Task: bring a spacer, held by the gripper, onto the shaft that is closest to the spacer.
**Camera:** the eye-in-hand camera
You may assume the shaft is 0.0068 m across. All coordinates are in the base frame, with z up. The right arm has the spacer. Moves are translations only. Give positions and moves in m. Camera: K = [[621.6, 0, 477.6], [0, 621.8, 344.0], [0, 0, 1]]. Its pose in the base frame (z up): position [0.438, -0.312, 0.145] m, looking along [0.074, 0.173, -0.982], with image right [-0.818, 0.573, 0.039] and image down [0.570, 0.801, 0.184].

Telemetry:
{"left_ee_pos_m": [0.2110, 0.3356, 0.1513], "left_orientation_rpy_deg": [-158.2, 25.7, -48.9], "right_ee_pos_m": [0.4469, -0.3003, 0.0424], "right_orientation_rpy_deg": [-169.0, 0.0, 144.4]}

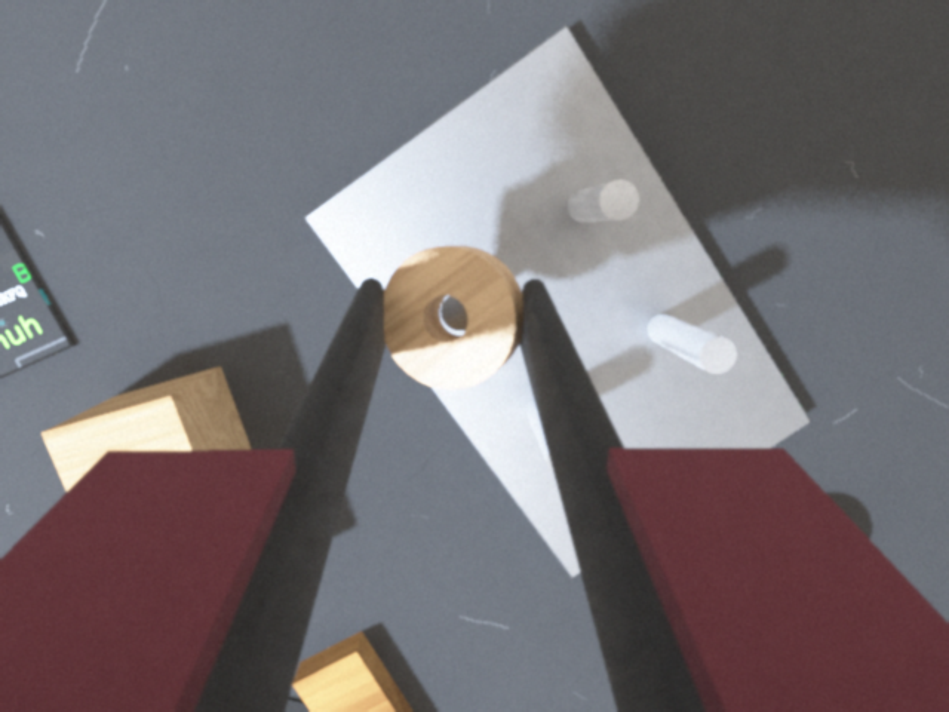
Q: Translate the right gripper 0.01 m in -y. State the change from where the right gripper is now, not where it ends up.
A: [0.0000, -0.0100, 0.0000]

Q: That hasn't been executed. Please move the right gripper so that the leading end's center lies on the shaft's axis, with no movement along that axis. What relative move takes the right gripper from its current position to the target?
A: [0.0002, 0.0002, 0.0000]
